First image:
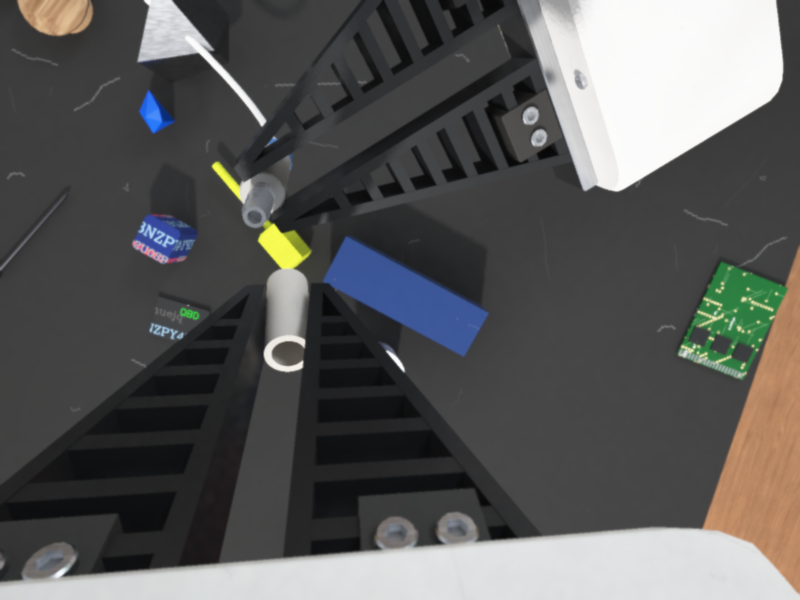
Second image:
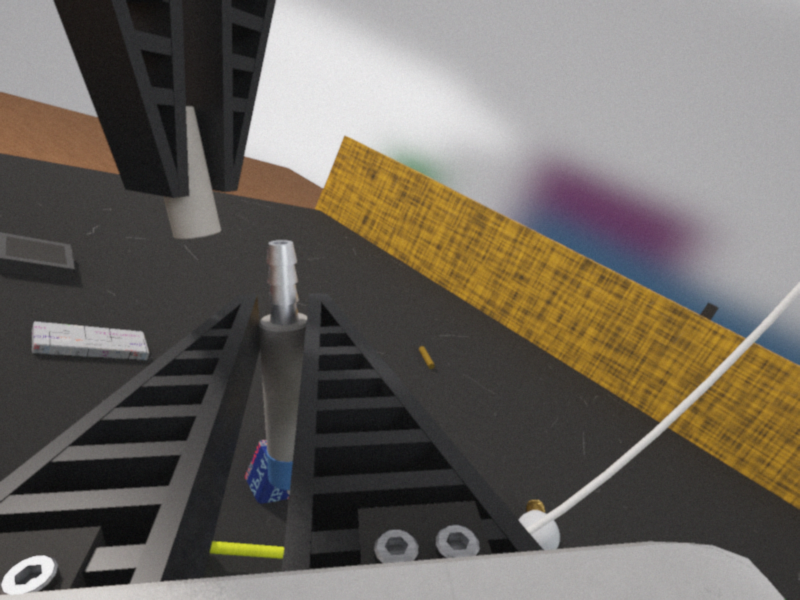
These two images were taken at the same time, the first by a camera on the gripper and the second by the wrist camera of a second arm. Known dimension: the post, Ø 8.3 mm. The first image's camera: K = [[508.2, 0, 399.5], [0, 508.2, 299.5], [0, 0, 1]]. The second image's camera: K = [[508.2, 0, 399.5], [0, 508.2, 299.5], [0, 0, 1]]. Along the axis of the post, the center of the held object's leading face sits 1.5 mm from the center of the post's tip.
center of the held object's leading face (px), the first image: (287, 284)
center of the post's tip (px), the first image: (254, 217)
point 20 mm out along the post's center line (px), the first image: (245, 243)
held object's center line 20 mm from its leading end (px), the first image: (288, 324)
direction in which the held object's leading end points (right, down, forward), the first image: [-0.18, -0.58, 0.80]
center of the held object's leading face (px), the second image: (198, 234)
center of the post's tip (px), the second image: (280, 242)
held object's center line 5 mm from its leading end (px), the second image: (193, 216)
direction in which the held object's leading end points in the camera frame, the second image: [0.11, 0.94, 0.32]
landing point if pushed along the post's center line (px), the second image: (198, 240)
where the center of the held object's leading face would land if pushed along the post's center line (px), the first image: (287, 282)
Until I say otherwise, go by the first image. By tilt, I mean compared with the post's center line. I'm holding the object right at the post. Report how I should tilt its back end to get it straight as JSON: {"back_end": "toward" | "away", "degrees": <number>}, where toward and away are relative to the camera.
{"back_end": "toward", "degrees": 6}
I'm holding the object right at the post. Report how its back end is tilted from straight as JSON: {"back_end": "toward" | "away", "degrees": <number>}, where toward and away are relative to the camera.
{"back_end": "away", "degrees": 6}
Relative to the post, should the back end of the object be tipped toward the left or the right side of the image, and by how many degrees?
Toward the left side, 5 degrees
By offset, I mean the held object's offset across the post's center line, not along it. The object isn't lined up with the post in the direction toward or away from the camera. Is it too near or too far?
Too far
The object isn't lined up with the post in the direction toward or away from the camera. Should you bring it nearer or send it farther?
Nearer
